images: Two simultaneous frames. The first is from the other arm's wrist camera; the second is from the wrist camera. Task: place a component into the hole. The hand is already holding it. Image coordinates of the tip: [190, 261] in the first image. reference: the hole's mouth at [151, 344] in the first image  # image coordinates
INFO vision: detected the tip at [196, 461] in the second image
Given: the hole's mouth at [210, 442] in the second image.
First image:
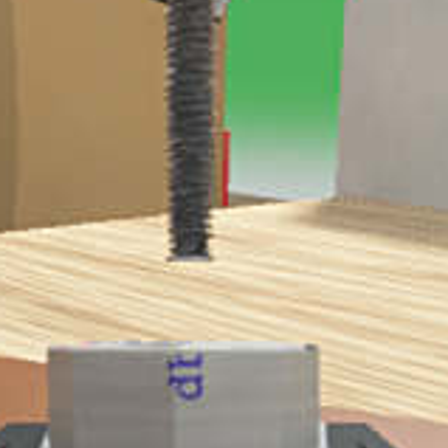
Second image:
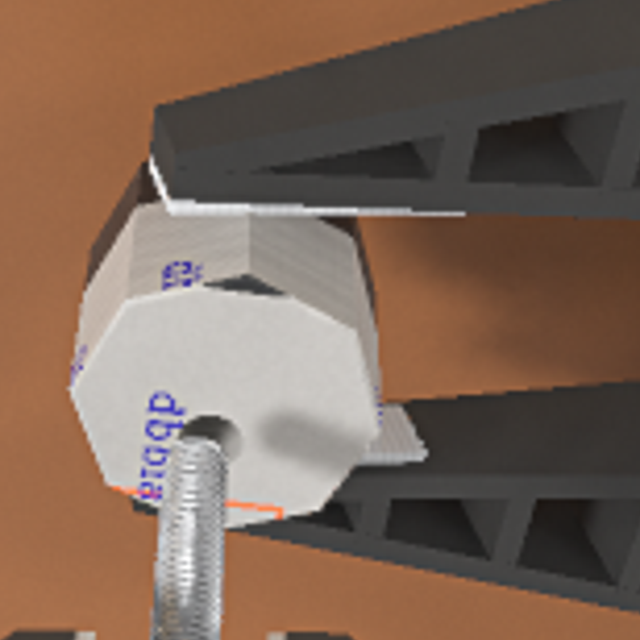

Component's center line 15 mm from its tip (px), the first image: [190, 126]
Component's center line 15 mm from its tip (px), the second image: [190, 563]
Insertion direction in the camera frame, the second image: [-0.02, -0.71, 0.71]
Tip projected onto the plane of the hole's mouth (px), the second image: [200, 403]
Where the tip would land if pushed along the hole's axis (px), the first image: [190, 343]

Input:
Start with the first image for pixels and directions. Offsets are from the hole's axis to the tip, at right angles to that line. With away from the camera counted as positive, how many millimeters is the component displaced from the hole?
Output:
1.2 mm

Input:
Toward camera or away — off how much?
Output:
1.2 mm away from the camera.

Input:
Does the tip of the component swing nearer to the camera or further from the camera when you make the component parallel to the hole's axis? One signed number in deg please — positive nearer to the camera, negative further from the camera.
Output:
0
